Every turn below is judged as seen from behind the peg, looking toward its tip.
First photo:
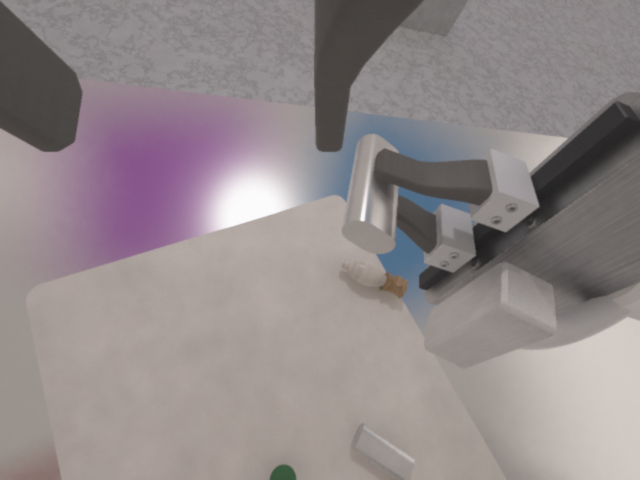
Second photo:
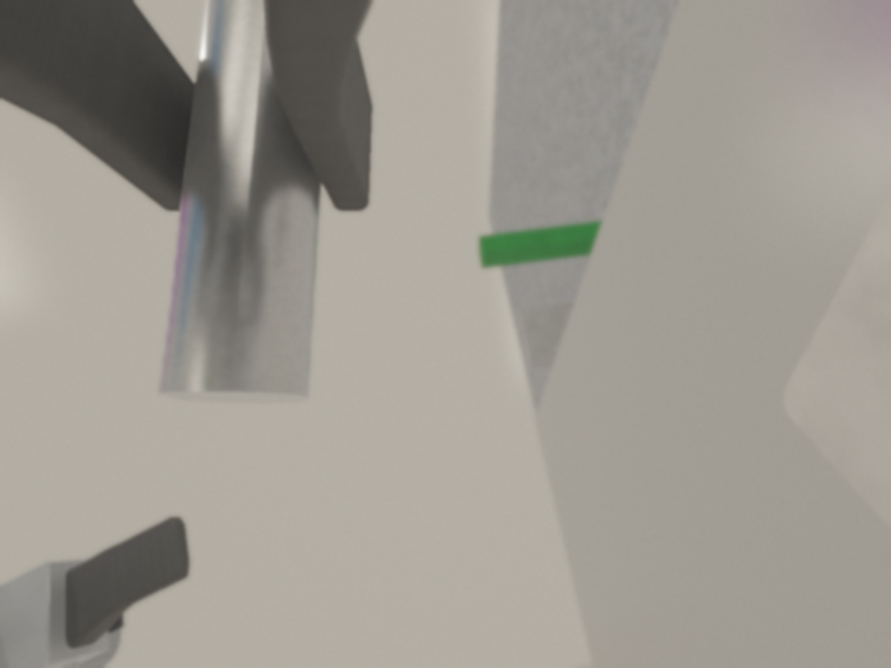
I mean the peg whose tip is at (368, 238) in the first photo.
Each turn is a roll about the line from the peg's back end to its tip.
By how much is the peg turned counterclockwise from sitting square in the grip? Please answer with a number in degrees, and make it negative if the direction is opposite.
19
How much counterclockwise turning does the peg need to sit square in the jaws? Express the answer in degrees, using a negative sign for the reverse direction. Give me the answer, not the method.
-19
